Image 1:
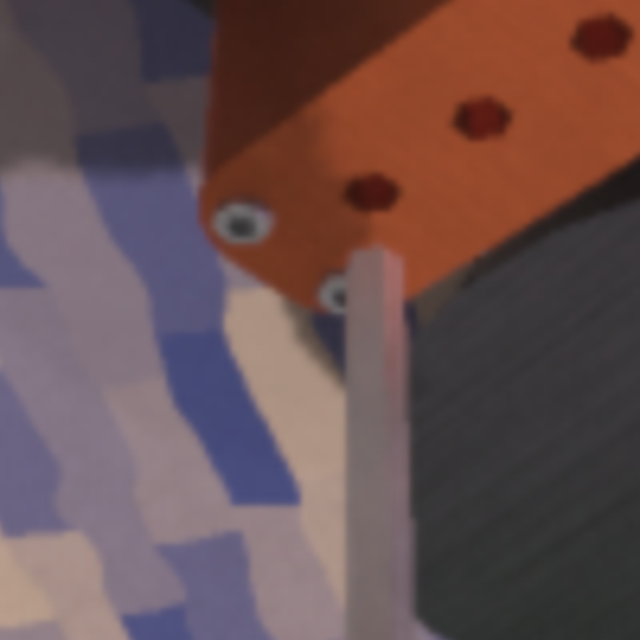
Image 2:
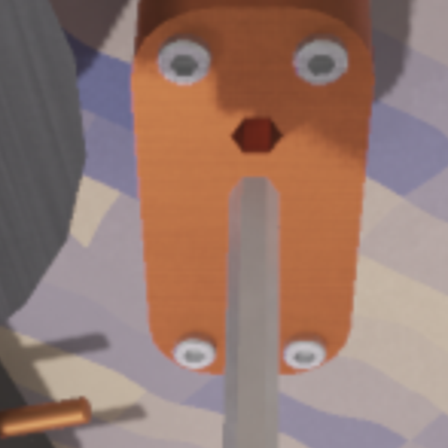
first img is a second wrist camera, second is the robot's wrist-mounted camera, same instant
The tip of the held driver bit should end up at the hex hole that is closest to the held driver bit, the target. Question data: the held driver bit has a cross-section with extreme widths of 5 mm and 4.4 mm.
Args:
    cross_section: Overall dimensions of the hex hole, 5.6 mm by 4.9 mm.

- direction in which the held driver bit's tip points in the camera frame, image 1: [0.04, -0.66, 0.75]
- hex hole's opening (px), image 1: (371, 193)
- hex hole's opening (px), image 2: (256, 136)
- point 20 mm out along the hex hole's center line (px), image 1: (374, 368)
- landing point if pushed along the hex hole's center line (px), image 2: (254, 136)
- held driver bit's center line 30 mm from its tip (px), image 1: (379, 563)
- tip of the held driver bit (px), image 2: (254, 191)
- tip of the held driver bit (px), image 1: (374, 262)
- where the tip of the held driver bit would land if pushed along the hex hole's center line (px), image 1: (373, 194)
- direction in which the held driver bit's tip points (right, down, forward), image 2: [0.04, -0.82, 0.57]
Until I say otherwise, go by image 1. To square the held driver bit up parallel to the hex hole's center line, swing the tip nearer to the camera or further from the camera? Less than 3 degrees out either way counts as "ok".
ok
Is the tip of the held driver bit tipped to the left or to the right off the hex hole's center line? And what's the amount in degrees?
0 degrees
